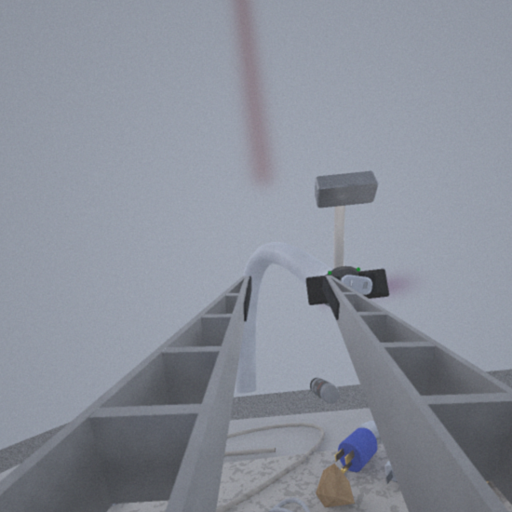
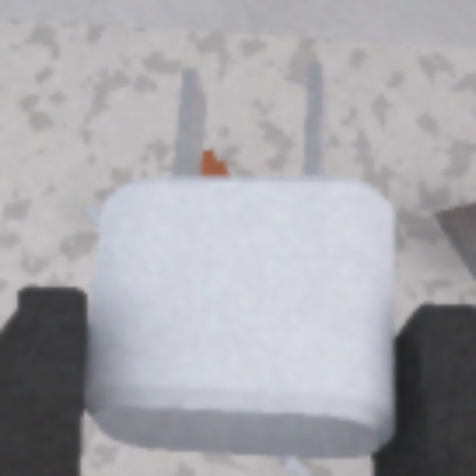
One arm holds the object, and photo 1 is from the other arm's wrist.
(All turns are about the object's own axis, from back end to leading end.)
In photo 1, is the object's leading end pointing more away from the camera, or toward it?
Toward
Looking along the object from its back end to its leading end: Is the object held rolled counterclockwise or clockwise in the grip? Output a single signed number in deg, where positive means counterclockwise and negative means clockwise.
+15
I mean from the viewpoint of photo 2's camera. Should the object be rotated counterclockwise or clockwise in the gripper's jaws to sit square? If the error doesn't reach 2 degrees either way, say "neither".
Clockwise
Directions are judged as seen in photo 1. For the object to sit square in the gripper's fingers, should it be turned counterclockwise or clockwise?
Counterclockwise
